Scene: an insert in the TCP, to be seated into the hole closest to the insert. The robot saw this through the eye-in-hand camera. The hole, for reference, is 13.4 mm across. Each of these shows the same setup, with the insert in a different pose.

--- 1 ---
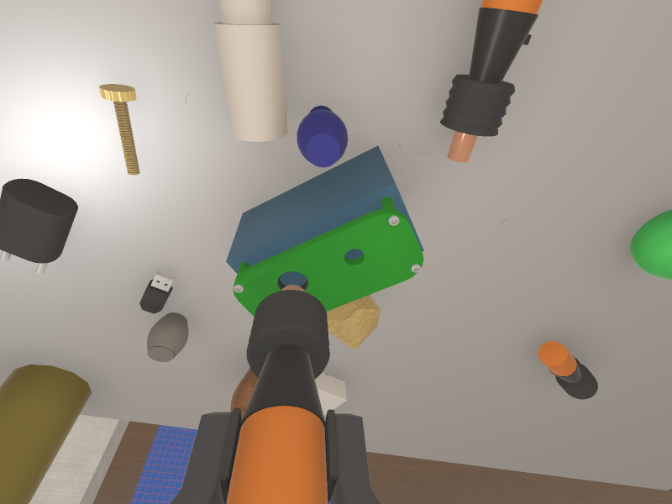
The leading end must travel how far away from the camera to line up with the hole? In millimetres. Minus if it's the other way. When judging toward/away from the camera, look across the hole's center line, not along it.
2.3

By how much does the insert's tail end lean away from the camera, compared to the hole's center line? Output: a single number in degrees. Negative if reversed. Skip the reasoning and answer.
-8

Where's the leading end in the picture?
(292, 295)

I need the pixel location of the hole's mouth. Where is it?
(292, 283)

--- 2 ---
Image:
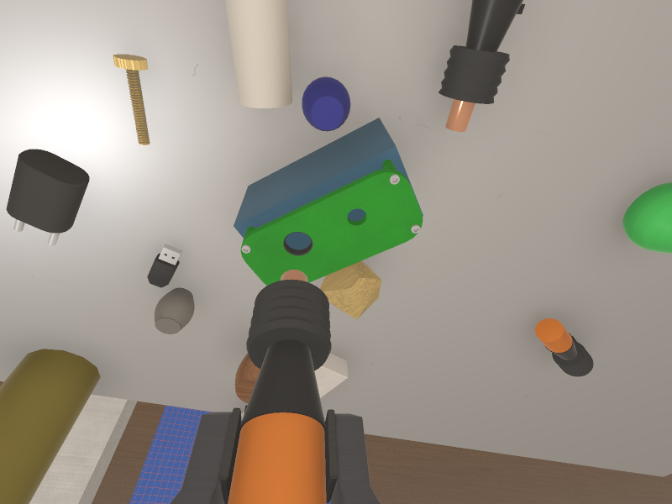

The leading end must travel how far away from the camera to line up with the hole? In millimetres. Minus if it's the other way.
0.0

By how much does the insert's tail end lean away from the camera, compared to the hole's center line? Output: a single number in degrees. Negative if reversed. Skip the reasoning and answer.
0

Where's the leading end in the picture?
(294, 279)

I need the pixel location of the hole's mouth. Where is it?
(298, 244)

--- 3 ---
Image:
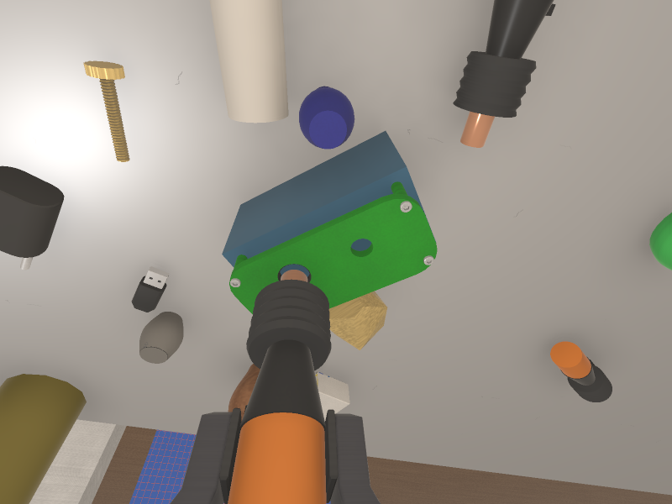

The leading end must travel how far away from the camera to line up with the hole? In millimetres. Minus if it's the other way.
0.0

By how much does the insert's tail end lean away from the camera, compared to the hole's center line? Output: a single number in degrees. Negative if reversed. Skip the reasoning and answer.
0

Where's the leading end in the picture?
(294, 279)

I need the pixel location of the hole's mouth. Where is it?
(294, 277)
